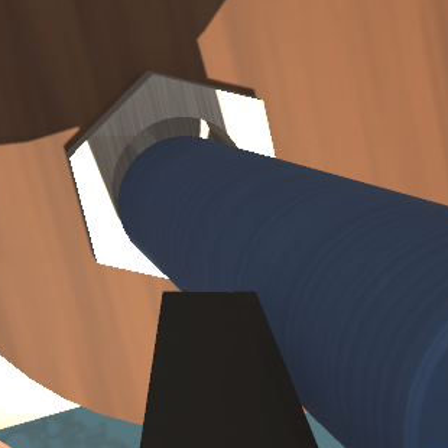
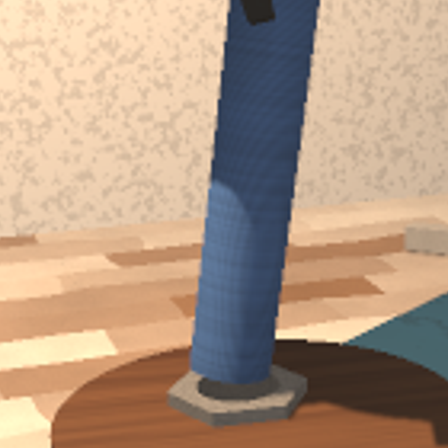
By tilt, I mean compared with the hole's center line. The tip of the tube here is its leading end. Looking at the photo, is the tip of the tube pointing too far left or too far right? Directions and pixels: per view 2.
It's pointing too far left.
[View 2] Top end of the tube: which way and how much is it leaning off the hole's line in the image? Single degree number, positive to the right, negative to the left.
8°
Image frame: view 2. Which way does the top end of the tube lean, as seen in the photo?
Right
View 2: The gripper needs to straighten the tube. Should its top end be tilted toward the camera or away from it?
toward
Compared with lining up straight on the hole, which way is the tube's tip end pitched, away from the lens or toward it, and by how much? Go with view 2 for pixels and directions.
Toward the lens, 3°
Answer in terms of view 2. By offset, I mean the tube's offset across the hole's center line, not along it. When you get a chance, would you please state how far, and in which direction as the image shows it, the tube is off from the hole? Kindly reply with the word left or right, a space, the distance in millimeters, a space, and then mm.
left 2 mm
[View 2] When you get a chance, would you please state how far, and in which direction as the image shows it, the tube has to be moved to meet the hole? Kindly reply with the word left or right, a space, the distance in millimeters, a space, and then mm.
right 2 mm
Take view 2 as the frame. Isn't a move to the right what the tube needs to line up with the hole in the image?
Yes
